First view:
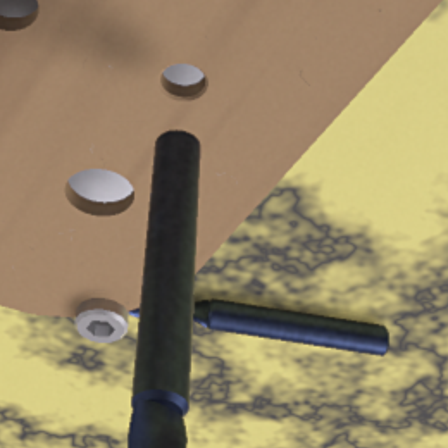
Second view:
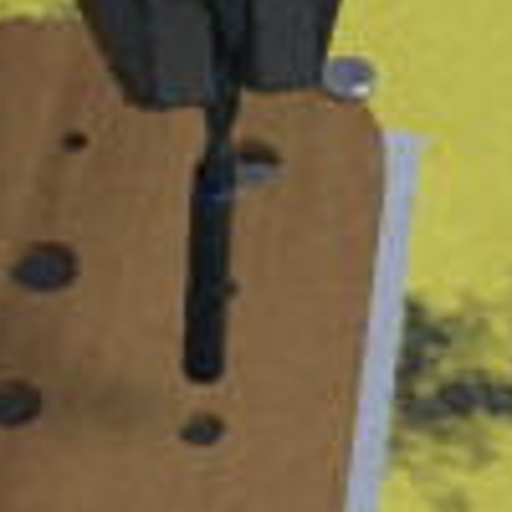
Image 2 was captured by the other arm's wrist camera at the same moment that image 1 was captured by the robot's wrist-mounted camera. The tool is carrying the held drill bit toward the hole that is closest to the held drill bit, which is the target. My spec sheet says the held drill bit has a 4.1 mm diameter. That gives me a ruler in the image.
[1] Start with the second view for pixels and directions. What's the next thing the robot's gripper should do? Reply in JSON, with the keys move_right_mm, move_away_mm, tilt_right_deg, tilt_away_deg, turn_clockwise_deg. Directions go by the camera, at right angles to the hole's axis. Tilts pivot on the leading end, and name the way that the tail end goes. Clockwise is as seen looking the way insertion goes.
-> {"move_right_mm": 0.1, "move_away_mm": -0.1, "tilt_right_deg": 0, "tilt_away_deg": 0, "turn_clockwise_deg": 0}
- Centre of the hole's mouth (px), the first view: (182, 82)
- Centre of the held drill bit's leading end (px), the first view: (178, 142)
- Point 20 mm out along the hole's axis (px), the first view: (170, 256)
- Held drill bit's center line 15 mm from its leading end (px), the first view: (168, 286)
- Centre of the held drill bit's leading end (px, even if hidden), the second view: (202, 371)
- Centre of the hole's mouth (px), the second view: (200, 427)
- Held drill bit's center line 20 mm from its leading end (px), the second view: (211, 222)
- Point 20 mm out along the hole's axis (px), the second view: (208, 283)
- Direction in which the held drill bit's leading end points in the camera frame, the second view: [-0.04, 0.80, 0.60]
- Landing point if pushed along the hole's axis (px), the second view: (199, 426)
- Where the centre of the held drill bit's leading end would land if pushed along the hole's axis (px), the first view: (182, 81)
